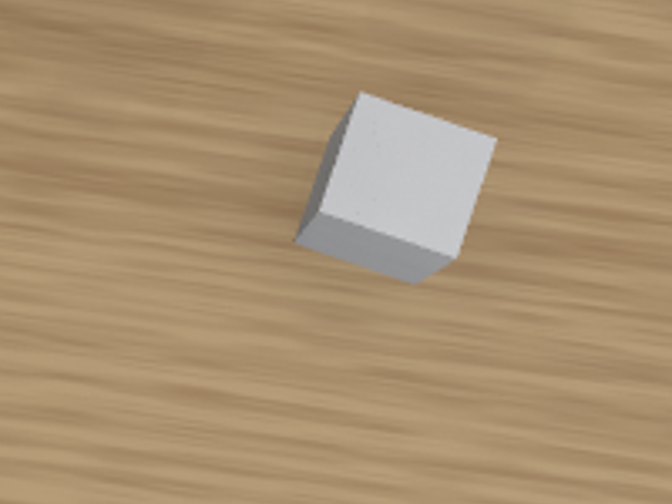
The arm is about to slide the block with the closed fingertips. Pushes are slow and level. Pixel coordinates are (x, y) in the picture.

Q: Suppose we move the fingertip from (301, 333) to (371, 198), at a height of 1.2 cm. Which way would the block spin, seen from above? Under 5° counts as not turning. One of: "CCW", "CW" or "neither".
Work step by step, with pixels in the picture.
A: In the picture, it goes mostly up.
The center of mass is at (389, 194). Projected to the push's height, it's at (383, 199).
The push's line passes left of the center of mass.
Pushing up, left of the center of mass, turns it clockwise.
Answer: CW
